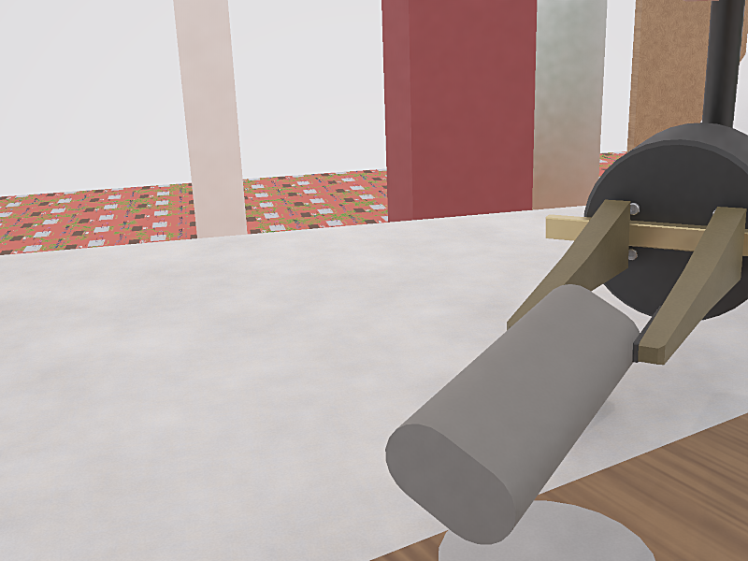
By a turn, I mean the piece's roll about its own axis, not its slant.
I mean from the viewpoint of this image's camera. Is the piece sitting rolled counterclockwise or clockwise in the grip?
clockwise
